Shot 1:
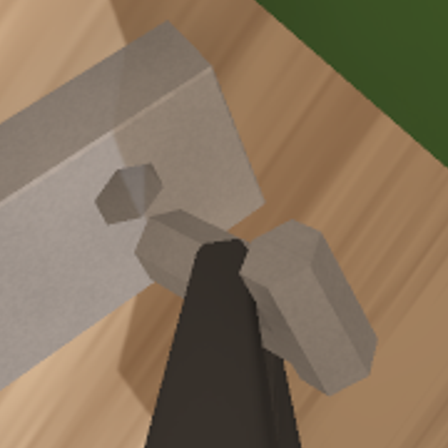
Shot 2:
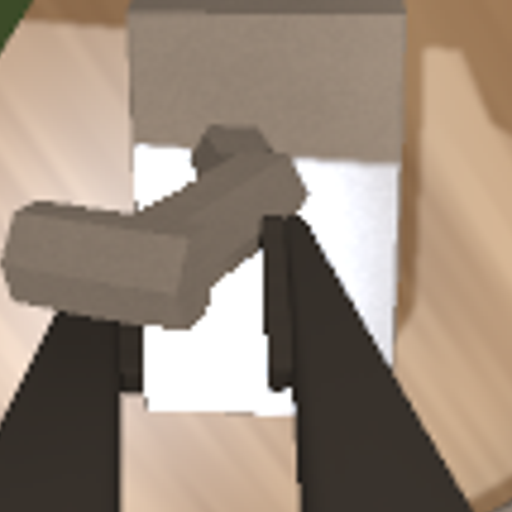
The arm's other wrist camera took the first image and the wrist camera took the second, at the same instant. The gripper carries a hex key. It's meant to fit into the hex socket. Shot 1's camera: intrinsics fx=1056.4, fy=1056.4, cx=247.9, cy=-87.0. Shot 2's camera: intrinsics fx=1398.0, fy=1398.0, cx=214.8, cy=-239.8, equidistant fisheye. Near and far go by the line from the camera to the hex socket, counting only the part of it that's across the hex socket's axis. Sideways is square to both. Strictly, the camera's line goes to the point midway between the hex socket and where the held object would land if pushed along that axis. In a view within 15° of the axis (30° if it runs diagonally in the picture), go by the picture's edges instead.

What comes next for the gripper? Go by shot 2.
Swing the hex key's back end 17.7 degrees right and 11.7 degrees farther from the camera, pivoting on its tip. Shift the hex key 4 mm left and 1 mm farther from the camera. Then push it straight in.
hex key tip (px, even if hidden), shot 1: x=163, y=242
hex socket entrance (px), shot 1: x=129, y=194
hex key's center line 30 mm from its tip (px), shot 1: x=303, y=318
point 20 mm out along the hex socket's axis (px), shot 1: x=198, y=289
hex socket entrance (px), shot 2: x=234, y=162
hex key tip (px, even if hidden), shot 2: x=268, y=189
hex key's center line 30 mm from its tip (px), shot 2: x=159, y=260
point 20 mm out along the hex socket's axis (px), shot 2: x=220, y=248
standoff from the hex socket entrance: 7 mm
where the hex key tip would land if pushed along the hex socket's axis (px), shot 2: x=270, y=161
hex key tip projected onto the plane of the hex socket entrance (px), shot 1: x=140, y=211

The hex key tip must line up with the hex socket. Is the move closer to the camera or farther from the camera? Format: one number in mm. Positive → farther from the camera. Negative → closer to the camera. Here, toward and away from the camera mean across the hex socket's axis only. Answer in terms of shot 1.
-4
